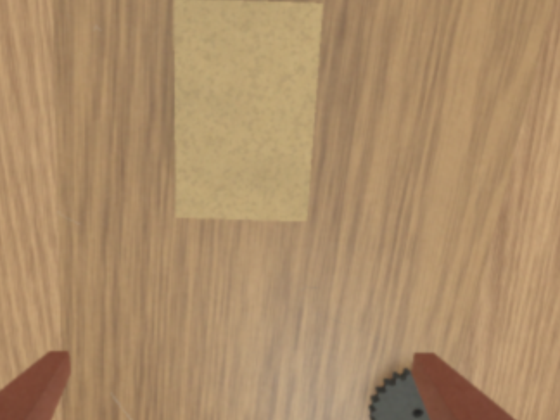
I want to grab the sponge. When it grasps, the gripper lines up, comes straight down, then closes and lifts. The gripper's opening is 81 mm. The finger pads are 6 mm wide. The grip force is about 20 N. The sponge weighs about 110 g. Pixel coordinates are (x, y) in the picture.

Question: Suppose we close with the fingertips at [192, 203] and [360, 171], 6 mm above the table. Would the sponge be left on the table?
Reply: Yes
